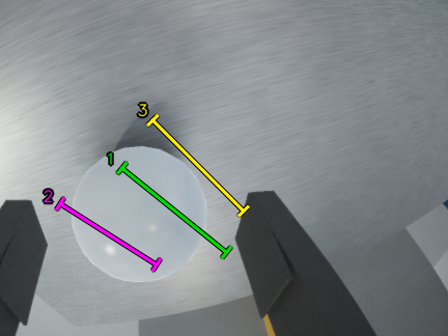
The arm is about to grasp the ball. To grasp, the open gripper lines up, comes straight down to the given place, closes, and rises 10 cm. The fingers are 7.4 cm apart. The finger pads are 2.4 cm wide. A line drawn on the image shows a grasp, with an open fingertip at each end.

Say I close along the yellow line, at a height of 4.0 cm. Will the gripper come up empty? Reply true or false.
true
